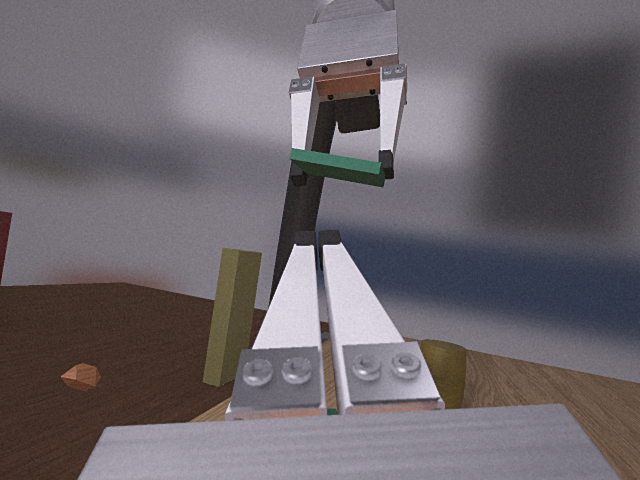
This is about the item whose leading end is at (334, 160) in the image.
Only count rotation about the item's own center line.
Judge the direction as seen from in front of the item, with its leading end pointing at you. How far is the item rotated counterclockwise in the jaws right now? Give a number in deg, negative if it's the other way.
-15

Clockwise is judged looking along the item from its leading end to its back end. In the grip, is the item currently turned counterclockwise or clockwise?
Clockwise

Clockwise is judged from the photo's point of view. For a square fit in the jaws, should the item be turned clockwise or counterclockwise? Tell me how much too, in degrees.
Counterclockwise, 15 degrees
